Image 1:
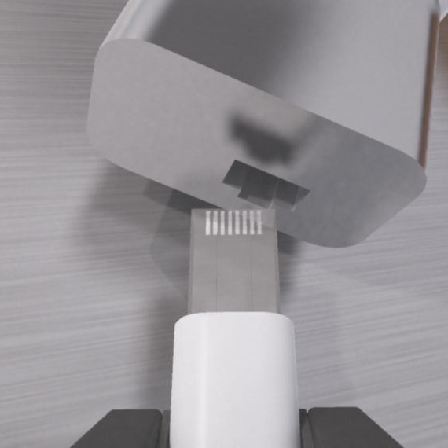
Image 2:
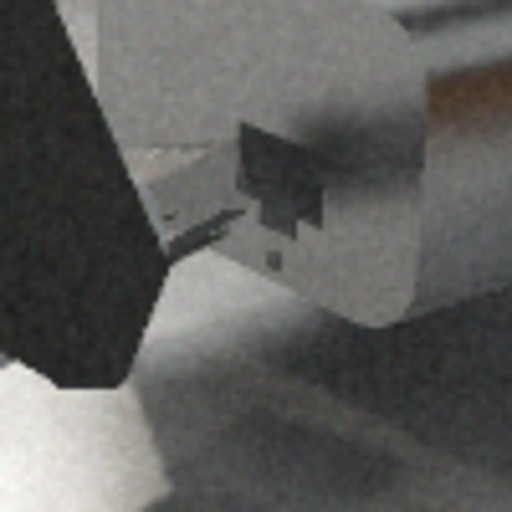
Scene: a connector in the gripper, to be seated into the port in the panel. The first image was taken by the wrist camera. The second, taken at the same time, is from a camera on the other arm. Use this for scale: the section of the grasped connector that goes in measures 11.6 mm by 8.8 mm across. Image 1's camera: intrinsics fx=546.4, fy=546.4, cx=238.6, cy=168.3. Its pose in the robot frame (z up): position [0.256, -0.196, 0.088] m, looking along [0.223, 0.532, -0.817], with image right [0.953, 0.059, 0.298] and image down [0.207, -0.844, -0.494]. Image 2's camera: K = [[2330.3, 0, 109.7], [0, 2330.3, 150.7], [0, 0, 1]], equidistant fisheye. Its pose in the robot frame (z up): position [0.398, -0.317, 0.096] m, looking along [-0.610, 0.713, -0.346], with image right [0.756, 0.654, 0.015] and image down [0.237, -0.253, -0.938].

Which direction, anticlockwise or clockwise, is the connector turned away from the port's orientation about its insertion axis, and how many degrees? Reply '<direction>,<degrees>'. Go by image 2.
anticlockwise,17
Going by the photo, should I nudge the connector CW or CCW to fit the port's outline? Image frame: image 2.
Nudge it 17° CW.
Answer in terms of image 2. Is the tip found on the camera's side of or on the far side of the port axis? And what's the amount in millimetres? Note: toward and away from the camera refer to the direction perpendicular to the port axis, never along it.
Far side, 2.7 mm
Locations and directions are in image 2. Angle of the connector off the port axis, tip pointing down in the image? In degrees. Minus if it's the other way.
-8
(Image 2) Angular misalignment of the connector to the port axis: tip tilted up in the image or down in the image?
Up
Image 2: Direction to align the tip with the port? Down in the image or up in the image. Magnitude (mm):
Down, 1.8 mm
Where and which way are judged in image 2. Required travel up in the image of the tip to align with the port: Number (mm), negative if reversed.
-1.8
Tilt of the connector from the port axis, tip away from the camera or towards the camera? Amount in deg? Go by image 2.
Away, 15 deg
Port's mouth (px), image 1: [265, 186]
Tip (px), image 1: [233, 217]
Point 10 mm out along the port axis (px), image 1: [248, 243]
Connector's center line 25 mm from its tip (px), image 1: [234, 407]
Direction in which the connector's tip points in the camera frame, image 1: [-0.01, -0.86, 0.50]
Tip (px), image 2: [196, 176]
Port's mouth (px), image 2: [279, 174]
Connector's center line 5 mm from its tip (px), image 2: [165, 192]
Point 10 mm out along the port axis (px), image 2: [195, 197]
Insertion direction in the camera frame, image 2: [0.80, -0.20, 0.57]
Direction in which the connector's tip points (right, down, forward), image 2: [0.59, -0.28, 0.75]
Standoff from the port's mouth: 7.3 mm
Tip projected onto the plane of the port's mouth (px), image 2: [257, 160]
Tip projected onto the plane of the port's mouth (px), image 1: [246, 177]
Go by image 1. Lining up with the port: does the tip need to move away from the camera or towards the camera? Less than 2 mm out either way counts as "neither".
neither
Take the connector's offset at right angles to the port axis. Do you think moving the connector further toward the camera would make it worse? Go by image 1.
Yes
